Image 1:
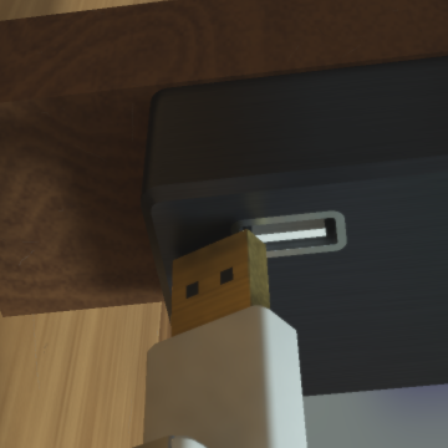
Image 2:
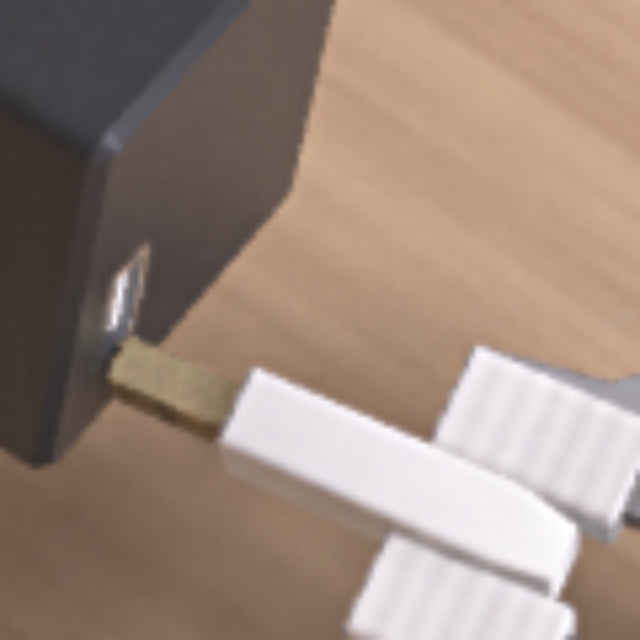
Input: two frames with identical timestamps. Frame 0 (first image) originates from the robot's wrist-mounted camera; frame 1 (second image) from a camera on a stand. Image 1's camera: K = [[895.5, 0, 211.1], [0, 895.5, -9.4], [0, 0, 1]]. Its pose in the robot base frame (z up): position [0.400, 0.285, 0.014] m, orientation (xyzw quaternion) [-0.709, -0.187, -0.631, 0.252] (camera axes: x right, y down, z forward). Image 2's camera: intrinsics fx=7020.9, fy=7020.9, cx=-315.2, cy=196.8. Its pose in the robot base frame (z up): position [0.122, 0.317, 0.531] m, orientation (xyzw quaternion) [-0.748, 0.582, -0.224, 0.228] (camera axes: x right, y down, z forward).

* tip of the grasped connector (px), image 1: [218, 251]
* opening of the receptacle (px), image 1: [288, 235]
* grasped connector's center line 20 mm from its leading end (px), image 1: [222, 404]
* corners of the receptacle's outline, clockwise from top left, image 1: [239, 226], [335, 216], [338, 244], [243, 253]
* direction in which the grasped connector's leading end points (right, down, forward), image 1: [-0.01, -0.65, 0.76]
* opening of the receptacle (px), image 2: [120, 308]
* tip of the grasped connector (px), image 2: [120, 367]
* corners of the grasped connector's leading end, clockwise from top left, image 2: [126, 333], [135, 358], [115, 401], [105, 377]
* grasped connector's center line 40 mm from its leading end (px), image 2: [513, 542]
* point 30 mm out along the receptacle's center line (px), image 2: [393, 475]
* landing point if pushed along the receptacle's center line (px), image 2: [113, 362]
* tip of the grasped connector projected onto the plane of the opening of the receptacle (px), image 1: [218, 246]
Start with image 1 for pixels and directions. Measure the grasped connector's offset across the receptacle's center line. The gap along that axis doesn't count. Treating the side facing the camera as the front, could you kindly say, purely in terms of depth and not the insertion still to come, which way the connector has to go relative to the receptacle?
Toward the front
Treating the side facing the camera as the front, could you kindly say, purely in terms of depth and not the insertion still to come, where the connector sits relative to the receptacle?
Behind it
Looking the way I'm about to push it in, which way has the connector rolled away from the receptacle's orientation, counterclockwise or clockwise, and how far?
Counterclockwise, 27.4°.
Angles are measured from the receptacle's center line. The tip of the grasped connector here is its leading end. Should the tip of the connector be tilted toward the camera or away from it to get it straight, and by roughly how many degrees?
Away from the camera, 9.4°
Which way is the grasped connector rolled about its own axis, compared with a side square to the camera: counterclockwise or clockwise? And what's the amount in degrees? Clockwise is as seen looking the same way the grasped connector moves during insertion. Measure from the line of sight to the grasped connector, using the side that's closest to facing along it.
counterclockwise, 34.5 deg
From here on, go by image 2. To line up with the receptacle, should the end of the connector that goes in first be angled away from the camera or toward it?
away
